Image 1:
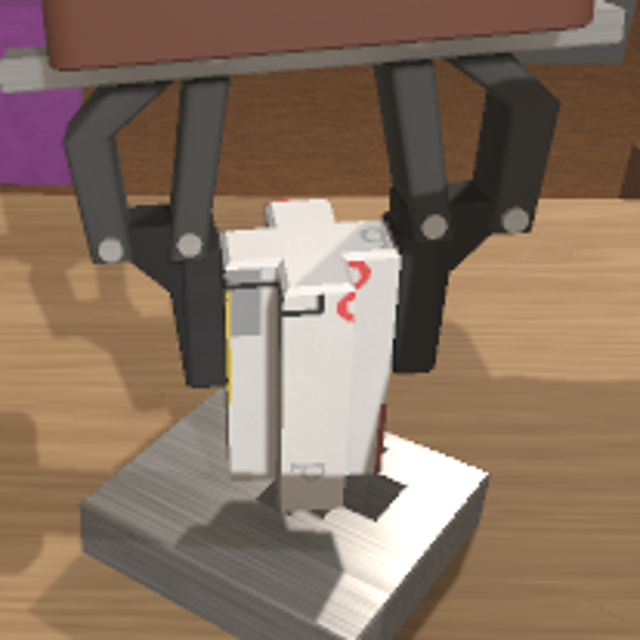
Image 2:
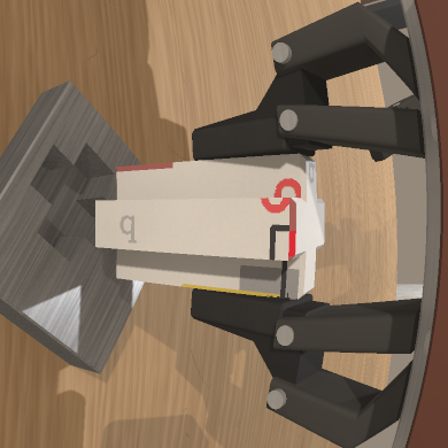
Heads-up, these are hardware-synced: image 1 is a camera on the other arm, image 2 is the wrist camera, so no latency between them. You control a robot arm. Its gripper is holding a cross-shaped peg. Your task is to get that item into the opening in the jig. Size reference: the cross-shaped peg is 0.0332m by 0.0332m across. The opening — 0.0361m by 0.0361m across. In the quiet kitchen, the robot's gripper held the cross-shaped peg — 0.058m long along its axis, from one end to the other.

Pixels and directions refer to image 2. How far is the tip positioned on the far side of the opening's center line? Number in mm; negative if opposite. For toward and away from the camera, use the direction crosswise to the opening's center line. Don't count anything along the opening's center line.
+9.1

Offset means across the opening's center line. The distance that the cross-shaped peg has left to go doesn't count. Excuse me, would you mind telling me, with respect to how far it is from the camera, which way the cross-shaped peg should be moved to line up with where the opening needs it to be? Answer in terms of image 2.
Nearer the camera

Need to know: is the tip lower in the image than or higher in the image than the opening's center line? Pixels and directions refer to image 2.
lower

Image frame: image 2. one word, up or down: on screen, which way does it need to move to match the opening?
up

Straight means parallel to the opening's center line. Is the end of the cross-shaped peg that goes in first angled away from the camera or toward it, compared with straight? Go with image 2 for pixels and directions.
toward

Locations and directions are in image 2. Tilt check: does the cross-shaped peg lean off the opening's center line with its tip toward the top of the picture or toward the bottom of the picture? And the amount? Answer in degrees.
up, 4°
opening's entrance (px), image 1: (323, 473)
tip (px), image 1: (301, 460)
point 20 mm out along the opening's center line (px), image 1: (331, 405)
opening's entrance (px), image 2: (79, 200)
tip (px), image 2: (127, 222)
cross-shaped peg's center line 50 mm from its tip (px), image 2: (281, 225)
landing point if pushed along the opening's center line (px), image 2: (100, 223)
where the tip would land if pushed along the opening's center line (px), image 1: (297, 499)
